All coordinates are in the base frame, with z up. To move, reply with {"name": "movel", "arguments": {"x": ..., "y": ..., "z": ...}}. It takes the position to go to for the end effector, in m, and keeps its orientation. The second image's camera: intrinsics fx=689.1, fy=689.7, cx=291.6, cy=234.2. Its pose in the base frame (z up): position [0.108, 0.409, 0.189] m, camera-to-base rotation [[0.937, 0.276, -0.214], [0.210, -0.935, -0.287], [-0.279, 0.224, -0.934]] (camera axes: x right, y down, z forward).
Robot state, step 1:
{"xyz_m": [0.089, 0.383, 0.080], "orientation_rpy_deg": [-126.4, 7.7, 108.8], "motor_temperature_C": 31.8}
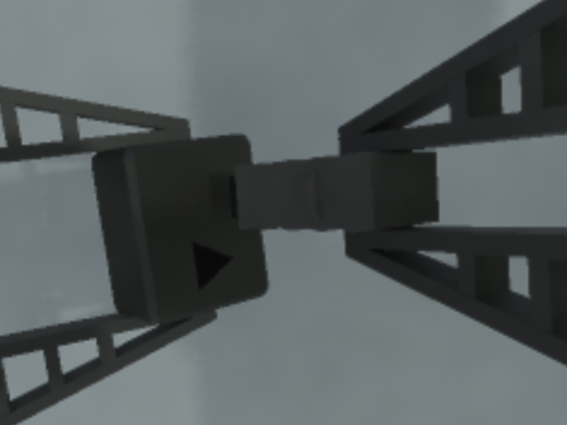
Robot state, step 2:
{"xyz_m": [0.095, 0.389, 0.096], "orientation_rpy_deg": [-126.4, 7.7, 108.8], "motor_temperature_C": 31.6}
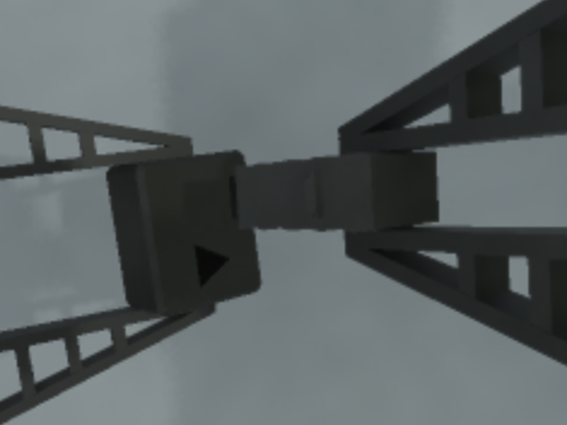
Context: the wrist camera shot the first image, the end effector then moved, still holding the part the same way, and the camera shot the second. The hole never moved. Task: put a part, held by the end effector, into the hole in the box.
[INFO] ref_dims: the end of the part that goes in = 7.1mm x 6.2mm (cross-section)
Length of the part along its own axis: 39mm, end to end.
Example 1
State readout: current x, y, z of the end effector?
[0.095, 0.389, 0.096]
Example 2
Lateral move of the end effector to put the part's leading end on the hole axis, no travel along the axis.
{"name": "movel", "arguments": {"x": 0.101, "y": 0.377, "z": 0.095}}
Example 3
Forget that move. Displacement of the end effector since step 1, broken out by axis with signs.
[0.006, 0.006, 0.016]
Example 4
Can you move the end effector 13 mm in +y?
{"name": "movel", "arguments": {"x": 0.095, "y": 0.402, "z": 0.096}}
